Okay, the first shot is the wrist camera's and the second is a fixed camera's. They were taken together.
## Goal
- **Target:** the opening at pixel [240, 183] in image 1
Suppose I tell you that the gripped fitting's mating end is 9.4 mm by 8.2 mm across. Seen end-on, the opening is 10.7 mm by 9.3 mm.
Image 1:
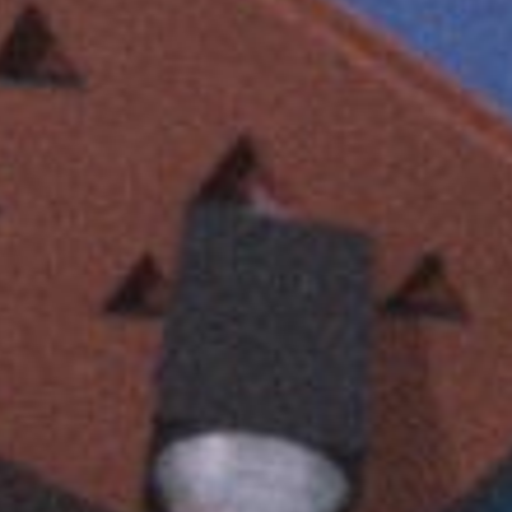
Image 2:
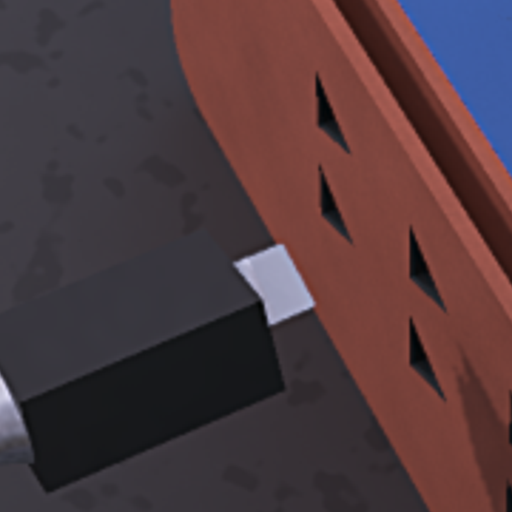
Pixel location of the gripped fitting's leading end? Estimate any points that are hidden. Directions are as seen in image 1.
(272, 225)
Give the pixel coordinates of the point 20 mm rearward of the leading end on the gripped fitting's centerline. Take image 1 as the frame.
(262, 351)
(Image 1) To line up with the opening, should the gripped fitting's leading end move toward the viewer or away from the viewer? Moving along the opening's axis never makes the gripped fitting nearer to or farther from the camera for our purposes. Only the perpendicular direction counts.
Away
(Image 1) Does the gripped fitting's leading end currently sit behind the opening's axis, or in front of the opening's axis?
In front
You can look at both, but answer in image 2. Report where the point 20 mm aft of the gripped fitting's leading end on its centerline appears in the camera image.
(148, 348)
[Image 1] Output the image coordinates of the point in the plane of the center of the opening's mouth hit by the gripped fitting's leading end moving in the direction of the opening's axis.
(280, 131)
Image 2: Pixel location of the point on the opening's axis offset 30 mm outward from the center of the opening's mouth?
(204, 365)
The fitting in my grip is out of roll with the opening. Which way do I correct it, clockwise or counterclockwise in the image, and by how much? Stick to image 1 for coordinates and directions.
Clockwise, by 25°.
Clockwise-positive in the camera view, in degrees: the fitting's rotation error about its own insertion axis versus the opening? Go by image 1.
-25°
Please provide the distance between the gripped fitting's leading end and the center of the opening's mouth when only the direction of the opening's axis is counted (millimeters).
17 mm
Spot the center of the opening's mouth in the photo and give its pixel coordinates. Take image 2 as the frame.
(422, 271)
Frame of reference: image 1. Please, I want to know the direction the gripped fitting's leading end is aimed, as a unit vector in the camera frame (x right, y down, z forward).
[0.05, -0.77, 0.64]
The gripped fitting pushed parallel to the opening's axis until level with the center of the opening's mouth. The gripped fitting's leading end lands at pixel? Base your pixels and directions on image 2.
(421, 232)
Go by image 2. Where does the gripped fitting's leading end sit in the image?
(298, 285)
